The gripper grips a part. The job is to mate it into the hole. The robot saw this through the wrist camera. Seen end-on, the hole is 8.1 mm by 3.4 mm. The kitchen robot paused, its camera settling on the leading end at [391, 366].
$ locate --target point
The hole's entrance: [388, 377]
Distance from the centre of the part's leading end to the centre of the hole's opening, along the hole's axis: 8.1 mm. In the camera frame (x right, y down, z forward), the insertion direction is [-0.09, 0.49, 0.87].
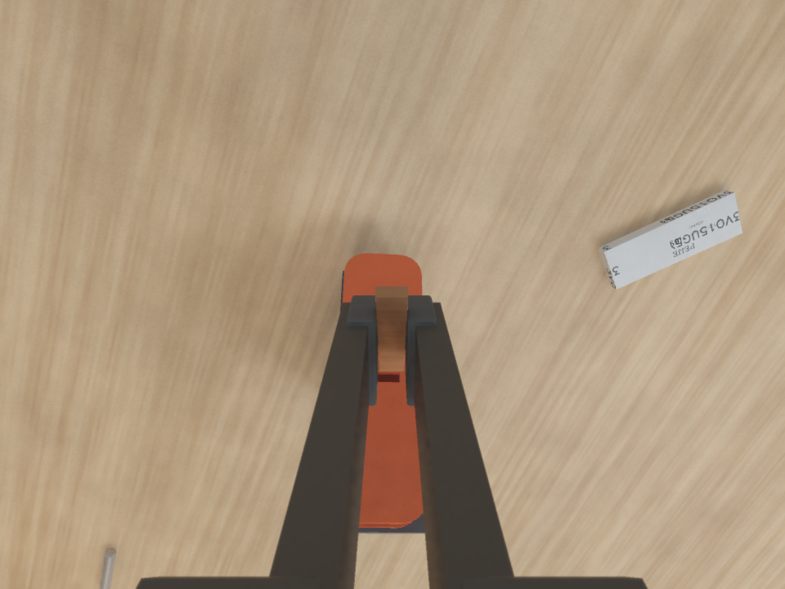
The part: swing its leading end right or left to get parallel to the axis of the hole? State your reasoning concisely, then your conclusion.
Leading end at [391, 366]
30 mm back along its center line: [391, 326]
If it were straight, that would be at [401, 326]
The difference has a component of 9.3 px left
At about 3.72 px/mm, that's 9.3 / 3.72 = 2.5 mm
Its rear end leans asin(2.5 / 30) = 5° that way, so its leading end points right
=> Left

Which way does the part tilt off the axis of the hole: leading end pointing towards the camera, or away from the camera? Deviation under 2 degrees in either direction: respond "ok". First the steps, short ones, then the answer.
If it were straight, the part would be seen about 22° from end-on
It's seen about 21° from end-on
Its rear end leans 22 - 21 = 1° towards the camera, so its leading end points away from the camera
=> ok

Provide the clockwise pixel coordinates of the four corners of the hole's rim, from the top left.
[376, 372], [400, 372], [400, 382], [376, 381]

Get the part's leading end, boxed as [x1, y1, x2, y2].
[379, 362, 403, 371]

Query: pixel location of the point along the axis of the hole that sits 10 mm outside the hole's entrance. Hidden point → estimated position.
[390, 366]

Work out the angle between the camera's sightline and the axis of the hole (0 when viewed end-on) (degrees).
21 degrees

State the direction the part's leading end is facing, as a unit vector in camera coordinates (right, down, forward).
[0.00, 0.49, 0.87]

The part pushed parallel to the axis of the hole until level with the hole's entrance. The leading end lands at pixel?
[389, 375]
